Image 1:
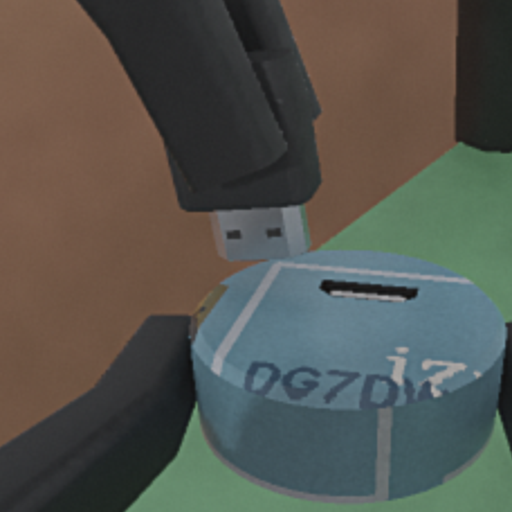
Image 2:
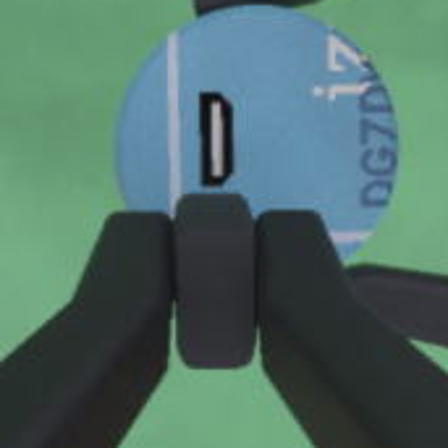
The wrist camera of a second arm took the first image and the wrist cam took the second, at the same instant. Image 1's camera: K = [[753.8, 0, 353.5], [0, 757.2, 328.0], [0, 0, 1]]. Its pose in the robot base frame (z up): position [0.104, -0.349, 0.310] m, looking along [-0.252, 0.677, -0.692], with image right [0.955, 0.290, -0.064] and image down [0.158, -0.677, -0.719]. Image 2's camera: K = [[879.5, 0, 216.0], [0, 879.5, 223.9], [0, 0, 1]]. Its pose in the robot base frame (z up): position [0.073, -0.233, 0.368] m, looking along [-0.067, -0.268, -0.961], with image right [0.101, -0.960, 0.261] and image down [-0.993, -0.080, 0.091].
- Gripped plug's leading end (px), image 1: (263, 254)
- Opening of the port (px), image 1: (367, 291)
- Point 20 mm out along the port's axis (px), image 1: (371, 159)
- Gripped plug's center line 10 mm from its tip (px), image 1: (250, 190)
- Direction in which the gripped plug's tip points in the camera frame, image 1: [0.13, 0.87, 0.48]
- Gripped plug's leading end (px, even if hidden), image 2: (211, 246)
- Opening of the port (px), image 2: (216, 139)
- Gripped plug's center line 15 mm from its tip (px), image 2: (213, 272)
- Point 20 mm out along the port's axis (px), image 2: (217, 135)
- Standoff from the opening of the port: 4.0 mm
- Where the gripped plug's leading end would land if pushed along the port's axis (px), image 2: (211, 244)
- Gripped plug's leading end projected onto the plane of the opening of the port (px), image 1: (264, 278)
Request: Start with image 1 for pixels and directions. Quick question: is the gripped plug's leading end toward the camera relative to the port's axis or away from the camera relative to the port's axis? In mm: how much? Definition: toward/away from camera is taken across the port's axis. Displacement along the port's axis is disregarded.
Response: 4.8 mm away
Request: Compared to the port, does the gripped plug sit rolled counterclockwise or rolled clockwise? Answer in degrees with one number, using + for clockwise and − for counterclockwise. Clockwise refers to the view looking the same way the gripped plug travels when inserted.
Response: 0
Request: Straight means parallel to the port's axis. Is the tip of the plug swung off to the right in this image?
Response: Yes.
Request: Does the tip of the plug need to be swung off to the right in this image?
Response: No.
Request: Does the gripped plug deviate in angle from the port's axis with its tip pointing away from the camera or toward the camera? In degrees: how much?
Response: 1 degree toward
